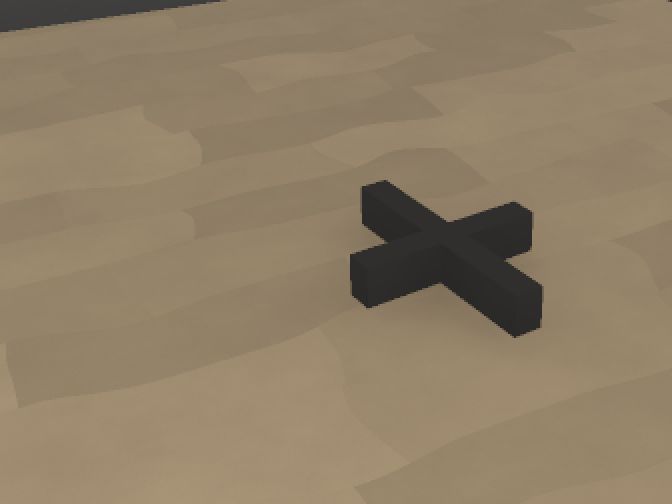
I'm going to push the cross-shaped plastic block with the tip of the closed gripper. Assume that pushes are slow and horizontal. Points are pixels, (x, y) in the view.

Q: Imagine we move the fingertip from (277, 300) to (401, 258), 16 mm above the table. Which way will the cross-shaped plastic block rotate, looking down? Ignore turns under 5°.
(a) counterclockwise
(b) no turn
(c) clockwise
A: b
